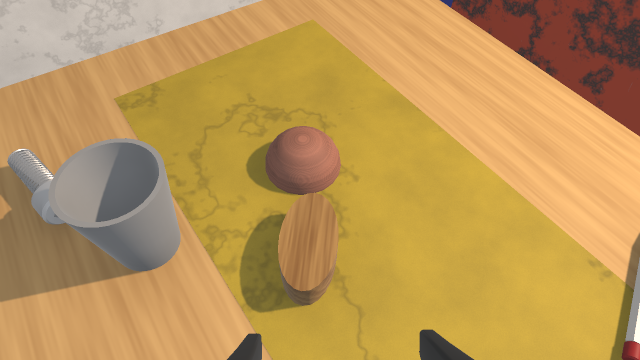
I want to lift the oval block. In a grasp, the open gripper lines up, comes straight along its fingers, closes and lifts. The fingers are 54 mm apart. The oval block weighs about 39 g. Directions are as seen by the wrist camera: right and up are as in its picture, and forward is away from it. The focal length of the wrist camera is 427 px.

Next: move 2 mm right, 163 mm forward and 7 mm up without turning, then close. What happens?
A finger hits the oval block on the way in.

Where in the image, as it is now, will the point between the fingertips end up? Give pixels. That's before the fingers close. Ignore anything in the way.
[333, 248]
